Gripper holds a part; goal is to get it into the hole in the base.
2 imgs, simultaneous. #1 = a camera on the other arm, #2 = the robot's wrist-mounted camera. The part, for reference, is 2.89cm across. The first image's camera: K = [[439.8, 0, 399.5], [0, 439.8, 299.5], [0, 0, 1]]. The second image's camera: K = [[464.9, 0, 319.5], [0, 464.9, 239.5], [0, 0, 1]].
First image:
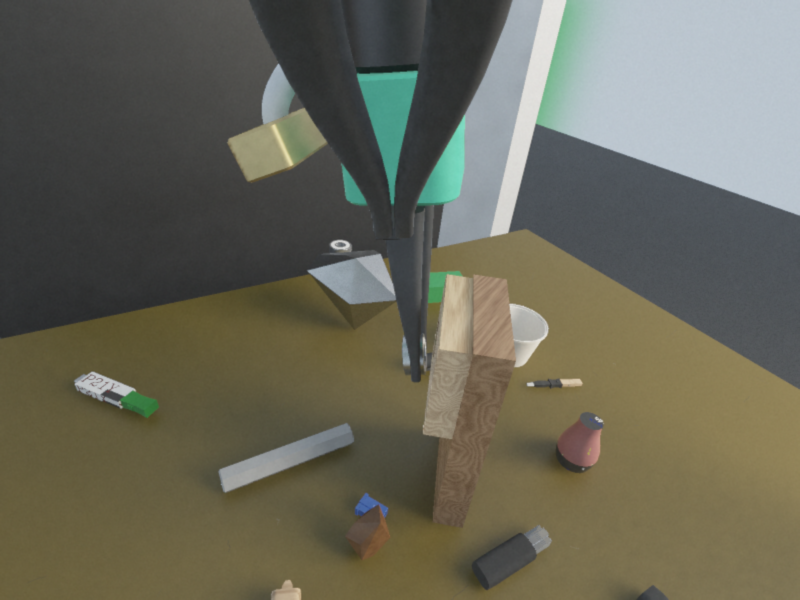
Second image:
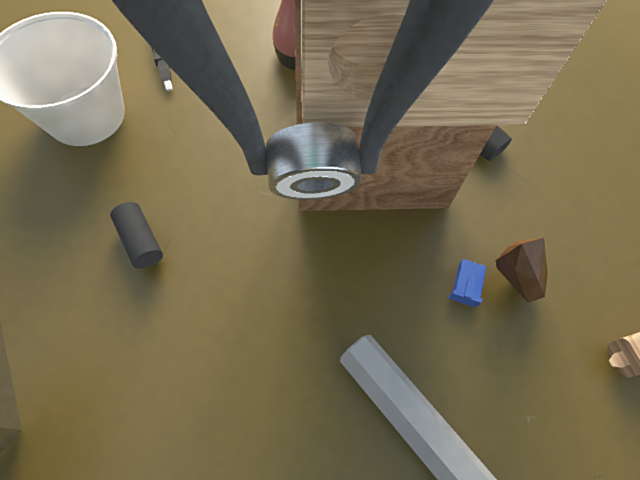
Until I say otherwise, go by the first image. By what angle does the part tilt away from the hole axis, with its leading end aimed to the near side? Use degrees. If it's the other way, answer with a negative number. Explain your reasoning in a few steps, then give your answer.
If it were straight, the part would be seen about 90° from end-on
It's seen about 96° from end-on
Its rear end leans 96 - 90 = 6° to the far side, so its leading end points to the near side
Final answer: 6
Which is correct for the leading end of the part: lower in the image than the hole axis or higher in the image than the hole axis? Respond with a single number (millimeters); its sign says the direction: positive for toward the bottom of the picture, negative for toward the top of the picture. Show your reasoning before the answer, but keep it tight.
Leading end at (424, 354), hole at (435, 340)
Gap along the axis ≈ 5.3 mm
Pushed straight in, it lands at (432, 355)
Its miss has a component of 14.7 px toward the bottom of the picture
Scale that way ≈ 1.51 px/mm
Offset = 14.7 / 1.51 = 9.7 mm
Final answer: 9.7
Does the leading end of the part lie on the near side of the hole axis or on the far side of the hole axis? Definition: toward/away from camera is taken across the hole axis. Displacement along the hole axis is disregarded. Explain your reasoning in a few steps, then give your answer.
The first image: leading end at (424, 354), hole at (435, 340)
The second image: leading end at (311, 144), hole at (382, 61)
Let g be the gap along the axis, d the offset away from the first image's camera, and s the offset downward in the first image
s ≈ 9.8 mm
In the first image it looks 6.2 mm out along the axis: 1.0 g + 0.03 d = 6.2
In the second image it looks -25.1 mm across the axis (right is positive): -0.9 d + 0.43 s = -25.1
Solving: g = 5.2 mm, d = 32.6 mm
Final answer: Far side
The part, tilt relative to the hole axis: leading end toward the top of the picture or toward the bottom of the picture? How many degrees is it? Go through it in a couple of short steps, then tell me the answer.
Leading end at (424, 354)
10 mm back along its center line: (410, 354)
If it were straight, that would be at (410, 351)
The difference has a component of 2.8 px toward the bottom of the picture
At about 1.43 px/mm, that's 2.8 / 1.43 = 2.0 mm
Its rear end leans asin(2.0 / 10) = 12° that way, so its leading end points toward the top of the picture
Final answer: 12 degrees up
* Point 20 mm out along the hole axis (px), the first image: (404, 335)
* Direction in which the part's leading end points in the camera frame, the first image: [0.99, -0.06, -0.15]
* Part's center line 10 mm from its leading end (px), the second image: (314, 173)
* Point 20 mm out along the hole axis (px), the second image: (390, 121)
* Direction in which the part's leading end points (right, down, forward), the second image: [-0.08, -0.97, 0.22]
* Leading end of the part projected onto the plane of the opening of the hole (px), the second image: (311, 130)
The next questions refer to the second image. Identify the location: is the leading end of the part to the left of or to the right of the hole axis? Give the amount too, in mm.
22.3 mm left
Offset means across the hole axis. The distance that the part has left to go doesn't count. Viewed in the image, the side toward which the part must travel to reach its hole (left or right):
Right
